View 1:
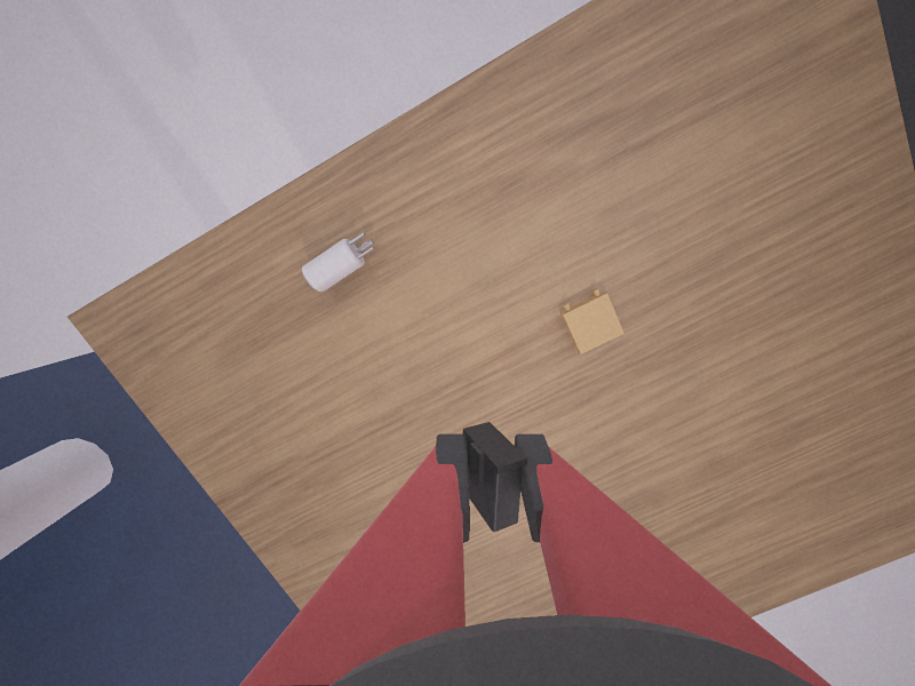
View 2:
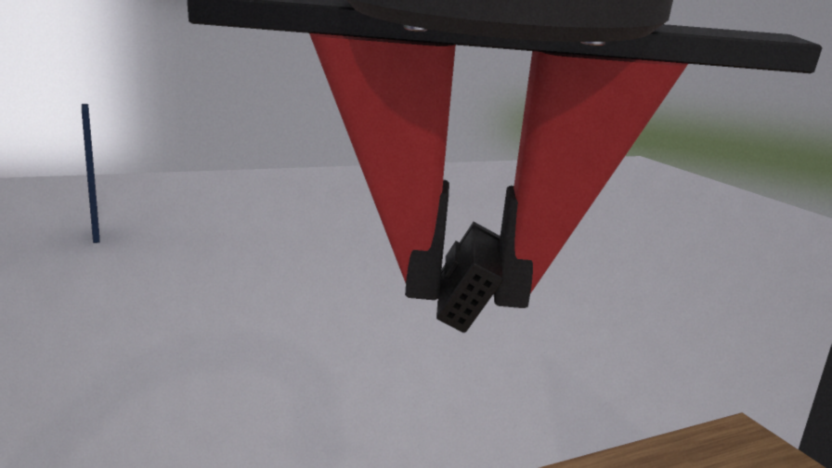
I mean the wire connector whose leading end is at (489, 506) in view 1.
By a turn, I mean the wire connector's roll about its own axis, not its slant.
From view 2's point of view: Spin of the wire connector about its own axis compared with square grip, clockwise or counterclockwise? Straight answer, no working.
Clockwise

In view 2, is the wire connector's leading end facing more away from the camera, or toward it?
Toward

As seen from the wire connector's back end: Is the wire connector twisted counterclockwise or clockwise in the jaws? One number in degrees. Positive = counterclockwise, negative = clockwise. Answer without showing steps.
25

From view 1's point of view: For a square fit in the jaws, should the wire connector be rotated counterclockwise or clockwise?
Clockwise

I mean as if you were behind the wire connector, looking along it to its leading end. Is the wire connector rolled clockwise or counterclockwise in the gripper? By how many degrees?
Counterclockwise, 25 degrees
